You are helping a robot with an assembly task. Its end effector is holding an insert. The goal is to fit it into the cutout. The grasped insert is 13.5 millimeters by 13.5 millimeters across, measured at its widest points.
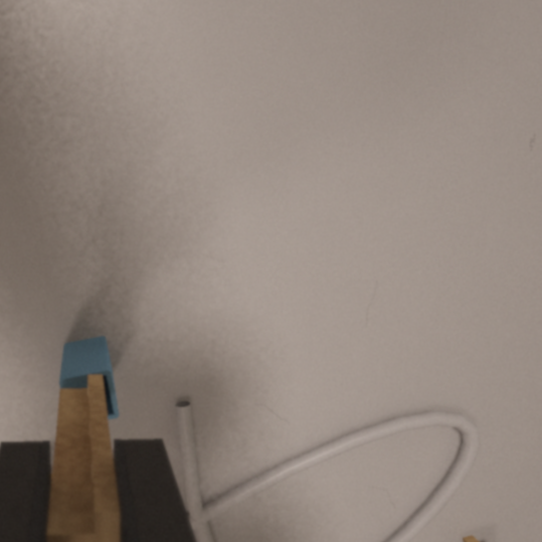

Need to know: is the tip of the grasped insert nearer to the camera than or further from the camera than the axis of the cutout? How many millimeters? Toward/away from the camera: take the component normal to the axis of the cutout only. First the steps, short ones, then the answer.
Leading end at (81, 394), cutout at (89, 399)
Gap along the axis ≈ 2.2 mm
Pushed straight in, it lands at (81, 392)
Its miss has a component of 7.0 px nearer to the camera
Scale that way ≈ 2.88 px/mm
Offset = 7.0 / 2.88 = 2.4 mm
Answer: Nearer, 2.4 mm
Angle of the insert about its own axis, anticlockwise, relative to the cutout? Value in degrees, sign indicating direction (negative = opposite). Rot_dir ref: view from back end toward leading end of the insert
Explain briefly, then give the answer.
Across its leading end, its midline runs from (60, 395) to (102, 394)
Matched to the cutout, that would run from (60, 398) to (101, 390)
So it's rolled about 11° clockwise
Answer: -11
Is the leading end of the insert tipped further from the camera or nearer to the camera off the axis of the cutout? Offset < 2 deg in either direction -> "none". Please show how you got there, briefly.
If it were straight, the insert would be seen about 21° from end-on
It's seen about 21° from end-on
Its back end leans 21 - 21 = 0°
Answer: none
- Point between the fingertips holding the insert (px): (82, 481)
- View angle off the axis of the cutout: 22 deg
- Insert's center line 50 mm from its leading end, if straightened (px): (80, 473)
